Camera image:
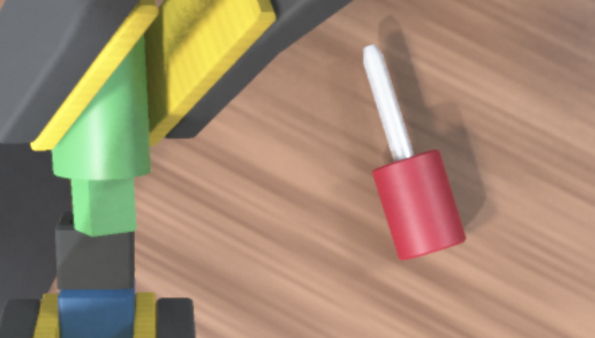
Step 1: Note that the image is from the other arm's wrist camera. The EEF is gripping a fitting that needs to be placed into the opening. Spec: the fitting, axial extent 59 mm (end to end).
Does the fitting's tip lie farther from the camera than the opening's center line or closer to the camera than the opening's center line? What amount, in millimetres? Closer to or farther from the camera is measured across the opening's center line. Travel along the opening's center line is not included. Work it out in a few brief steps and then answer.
Tip at [105, 230], opening at [95, 217]
Gap along the axis ≈ 0.3 mm
Pushed straight in, it lands at [105, 233]
Its miss has a component of 15.7 px closer to the camera
Scale that way ≈ 1.95 px/mm
Offset = 15.7 / 1.95 = 8.1 mm
Final answer: 8.1 mm closer
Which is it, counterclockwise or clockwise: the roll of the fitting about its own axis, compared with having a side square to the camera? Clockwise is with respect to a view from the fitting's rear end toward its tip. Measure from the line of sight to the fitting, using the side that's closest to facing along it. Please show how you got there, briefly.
Across its tip, its midline runs from [83, 233] to [127, 227]
Square to the camera, that would run from [81, 231] to [129, 228]
So it's rolled about 21° counterclockwise
Final answer: counterclockwise
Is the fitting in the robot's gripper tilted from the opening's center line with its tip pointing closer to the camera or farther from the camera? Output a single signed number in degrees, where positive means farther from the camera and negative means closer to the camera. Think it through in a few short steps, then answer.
If it were straight, the fitting would be seen about 77° from end-on
It's seen about 80° from end-on
Its rear end leans 80 - 77 = 3° farther from the camera, so its tip points closer to the camera
Final answer: -3
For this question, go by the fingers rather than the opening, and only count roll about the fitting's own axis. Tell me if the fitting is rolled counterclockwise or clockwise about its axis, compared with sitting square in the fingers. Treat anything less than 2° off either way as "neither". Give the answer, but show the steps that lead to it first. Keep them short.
Across its tip, its midline runs from [83, 233] to [127, 227]
Square in the fingers, that would run from [84, 233] to [125, 227]
So it's rolled about 8° clockwise
Final answer: clockwise
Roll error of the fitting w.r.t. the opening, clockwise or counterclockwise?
counterclockwise
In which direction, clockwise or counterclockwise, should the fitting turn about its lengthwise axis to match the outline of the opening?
clockwise
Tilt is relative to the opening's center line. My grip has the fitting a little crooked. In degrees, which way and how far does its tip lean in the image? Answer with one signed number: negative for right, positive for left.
-2°
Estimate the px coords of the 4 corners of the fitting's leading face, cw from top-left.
[74, 229], [118, 224], [136, 230], [91, 237]
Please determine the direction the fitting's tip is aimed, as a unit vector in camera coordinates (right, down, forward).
[0.06, 0.97, 0.25]
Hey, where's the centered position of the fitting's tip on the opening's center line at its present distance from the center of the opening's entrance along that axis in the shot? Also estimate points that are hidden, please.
[95, 215]
